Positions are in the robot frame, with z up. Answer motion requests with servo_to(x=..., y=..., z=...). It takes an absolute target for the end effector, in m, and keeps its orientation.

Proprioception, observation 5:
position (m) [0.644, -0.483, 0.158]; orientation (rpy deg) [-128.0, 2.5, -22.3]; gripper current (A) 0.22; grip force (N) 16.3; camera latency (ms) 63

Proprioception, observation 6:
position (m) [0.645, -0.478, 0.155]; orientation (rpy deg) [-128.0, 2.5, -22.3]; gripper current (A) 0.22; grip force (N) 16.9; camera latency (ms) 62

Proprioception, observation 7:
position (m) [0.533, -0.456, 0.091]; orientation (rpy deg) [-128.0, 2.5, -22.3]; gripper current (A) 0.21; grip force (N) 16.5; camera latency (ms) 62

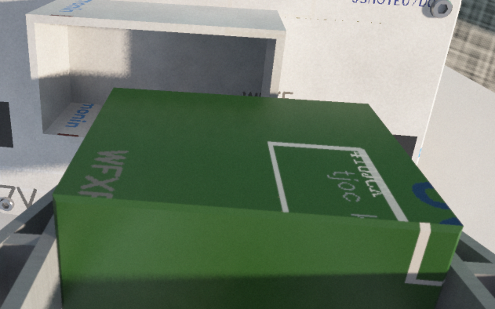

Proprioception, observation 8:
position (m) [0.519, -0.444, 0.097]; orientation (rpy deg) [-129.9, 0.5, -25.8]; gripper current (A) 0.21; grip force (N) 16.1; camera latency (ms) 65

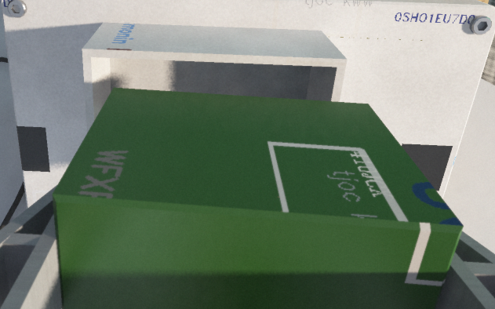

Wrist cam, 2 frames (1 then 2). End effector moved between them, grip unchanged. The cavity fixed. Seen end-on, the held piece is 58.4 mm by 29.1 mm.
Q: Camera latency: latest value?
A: 65 ms

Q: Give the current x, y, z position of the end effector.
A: [0.519, -0.444, 0.097]

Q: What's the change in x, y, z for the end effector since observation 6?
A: [-0.126, 0.034, -0.058]
